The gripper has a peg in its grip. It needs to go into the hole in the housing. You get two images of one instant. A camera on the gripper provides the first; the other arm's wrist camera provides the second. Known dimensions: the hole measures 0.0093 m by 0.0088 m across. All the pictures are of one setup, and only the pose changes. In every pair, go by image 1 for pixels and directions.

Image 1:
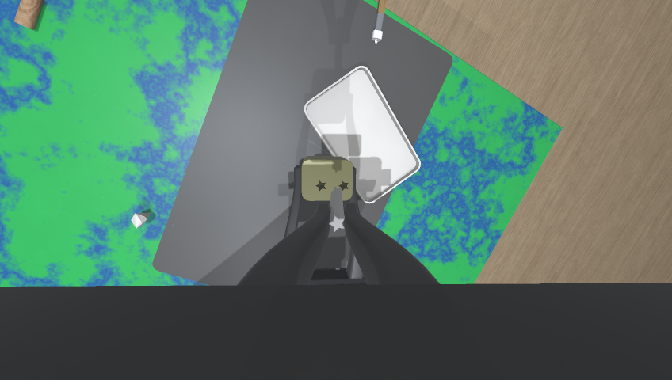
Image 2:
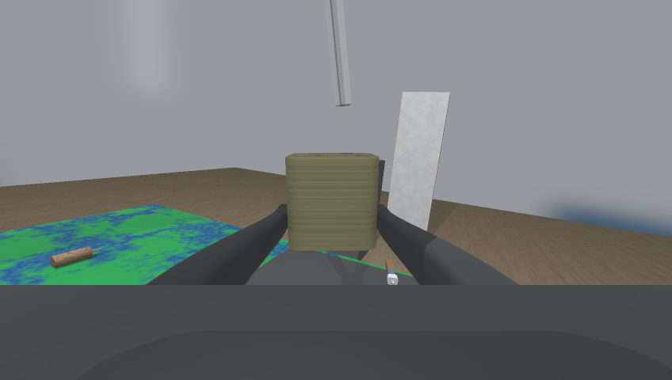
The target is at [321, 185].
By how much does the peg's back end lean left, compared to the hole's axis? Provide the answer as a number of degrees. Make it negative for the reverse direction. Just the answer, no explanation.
6
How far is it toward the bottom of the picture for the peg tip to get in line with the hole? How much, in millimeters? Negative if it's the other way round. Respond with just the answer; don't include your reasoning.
-0.2
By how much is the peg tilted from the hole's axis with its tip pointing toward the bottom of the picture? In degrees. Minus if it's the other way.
1
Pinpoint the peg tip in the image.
[336, 191]

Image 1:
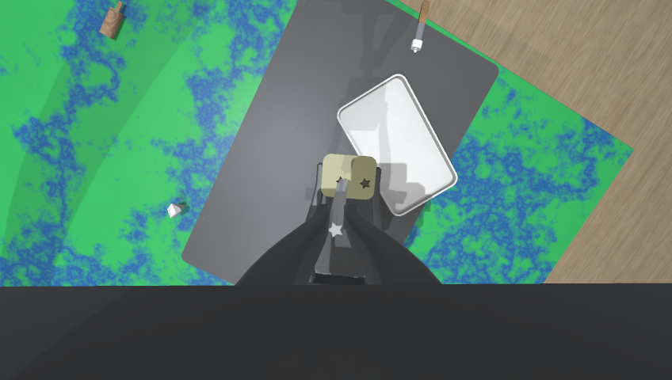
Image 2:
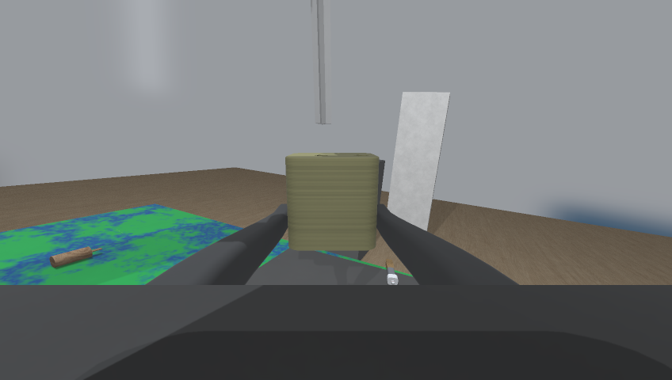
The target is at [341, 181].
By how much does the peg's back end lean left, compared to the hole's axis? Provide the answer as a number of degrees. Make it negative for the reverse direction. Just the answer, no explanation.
1
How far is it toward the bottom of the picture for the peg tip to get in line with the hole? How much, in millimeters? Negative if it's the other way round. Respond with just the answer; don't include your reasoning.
0.4
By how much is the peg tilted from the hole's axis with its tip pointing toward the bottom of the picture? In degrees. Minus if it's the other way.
-11
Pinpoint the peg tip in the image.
[342, 182]
